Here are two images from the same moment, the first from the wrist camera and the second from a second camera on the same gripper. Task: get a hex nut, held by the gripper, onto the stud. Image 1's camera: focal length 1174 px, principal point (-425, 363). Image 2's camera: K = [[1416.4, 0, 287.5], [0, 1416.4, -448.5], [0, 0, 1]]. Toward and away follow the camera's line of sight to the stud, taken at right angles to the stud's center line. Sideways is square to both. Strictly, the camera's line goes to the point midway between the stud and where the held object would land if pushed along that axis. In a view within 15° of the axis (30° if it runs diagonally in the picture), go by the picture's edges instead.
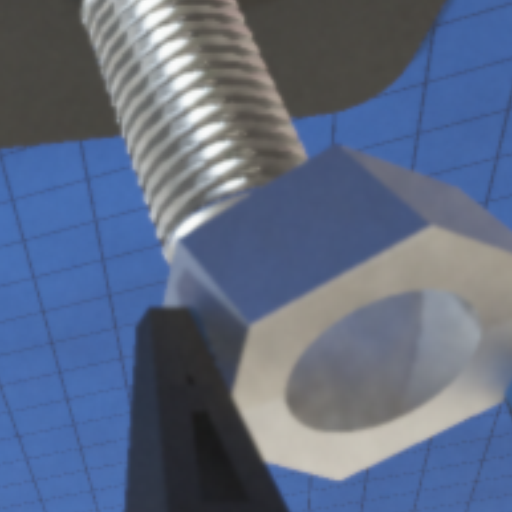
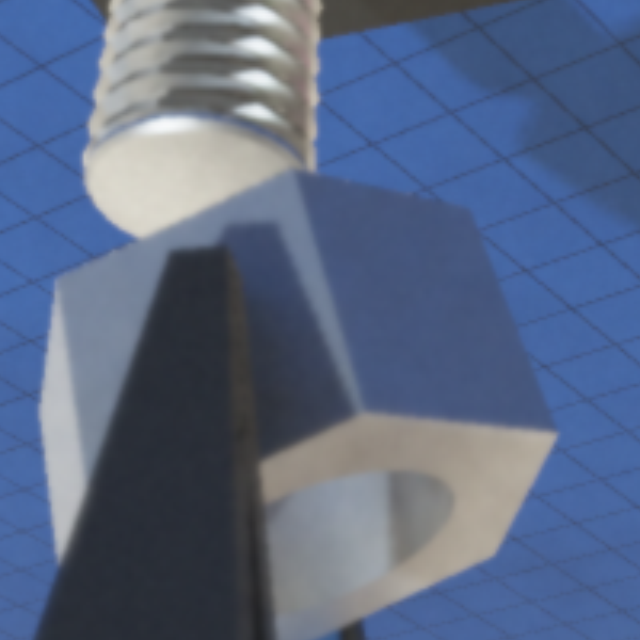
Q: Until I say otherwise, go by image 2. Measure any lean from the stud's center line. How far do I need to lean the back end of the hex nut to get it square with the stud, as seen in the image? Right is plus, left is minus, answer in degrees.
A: -18°
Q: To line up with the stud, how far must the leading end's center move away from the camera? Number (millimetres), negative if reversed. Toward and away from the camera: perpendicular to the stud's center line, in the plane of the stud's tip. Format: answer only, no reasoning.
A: +1
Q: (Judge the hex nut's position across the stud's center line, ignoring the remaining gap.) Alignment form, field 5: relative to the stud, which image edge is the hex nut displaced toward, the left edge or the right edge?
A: Right edge
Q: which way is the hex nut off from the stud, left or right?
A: right
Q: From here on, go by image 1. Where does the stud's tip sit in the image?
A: (248, 241)
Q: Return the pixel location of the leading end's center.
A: (296, 275)
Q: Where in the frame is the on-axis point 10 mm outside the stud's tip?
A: (273, 303)
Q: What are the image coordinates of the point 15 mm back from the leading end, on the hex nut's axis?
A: (370, 353)
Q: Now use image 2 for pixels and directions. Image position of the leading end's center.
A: (253, 306)
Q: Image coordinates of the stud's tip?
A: (197, 192)
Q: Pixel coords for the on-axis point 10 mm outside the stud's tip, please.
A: (185, 312)
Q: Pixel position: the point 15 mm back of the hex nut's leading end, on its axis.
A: (306, 516)
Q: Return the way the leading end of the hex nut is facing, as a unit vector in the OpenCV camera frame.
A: [-0.26, -0.56, 0.79]
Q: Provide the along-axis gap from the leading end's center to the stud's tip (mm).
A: 10 mm
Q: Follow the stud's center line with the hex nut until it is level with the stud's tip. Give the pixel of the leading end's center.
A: (260, 189)
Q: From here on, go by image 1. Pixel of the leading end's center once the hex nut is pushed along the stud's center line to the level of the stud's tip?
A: (270, 213)
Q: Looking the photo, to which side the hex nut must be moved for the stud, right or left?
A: Left
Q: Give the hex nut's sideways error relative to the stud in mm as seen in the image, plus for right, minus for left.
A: +3 mm
